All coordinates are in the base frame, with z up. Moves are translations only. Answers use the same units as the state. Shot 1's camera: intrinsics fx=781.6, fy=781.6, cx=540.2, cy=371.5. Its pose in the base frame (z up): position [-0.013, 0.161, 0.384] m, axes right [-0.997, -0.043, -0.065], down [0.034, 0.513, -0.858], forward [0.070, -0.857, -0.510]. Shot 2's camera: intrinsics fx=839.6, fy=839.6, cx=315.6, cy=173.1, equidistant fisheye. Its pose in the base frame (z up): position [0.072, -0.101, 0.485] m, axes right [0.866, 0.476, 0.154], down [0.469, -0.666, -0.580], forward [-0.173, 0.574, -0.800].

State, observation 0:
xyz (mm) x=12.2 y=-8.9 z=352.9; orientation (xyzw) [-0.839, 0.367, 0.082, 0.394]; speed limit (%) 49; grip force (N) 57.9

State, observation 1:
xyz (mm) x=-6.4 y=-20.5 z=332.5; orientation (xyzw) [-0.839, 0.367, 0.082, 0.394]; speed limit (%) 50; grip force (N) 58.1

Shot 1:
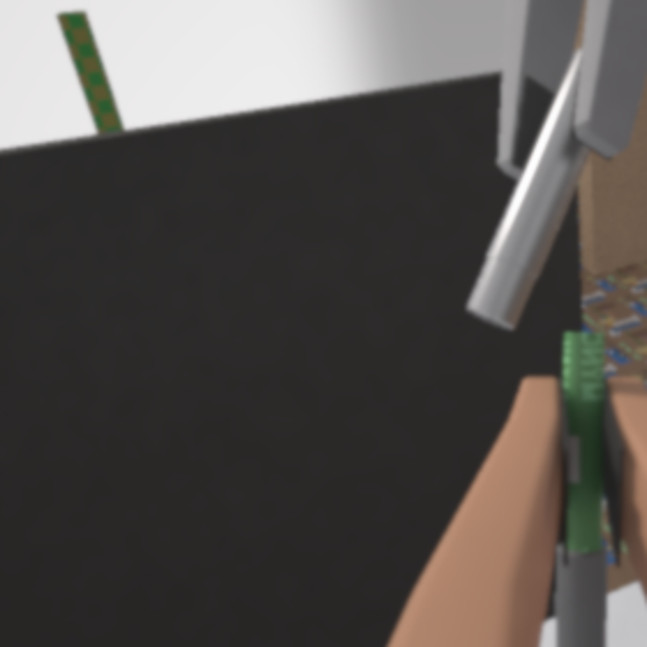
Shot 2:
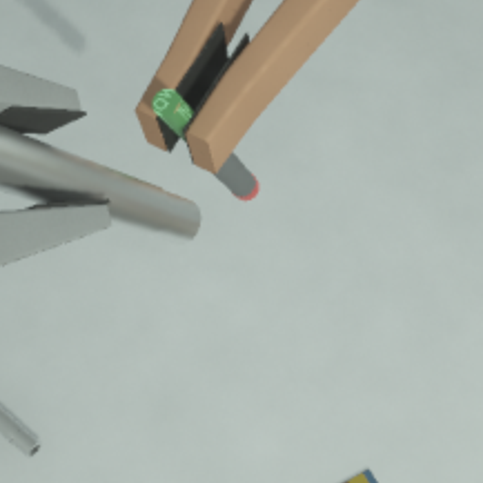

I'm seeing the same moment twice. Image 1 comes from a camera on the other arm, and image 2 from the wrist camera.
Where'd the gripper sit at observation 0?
x=12.2 y=-8.9 z=352.9
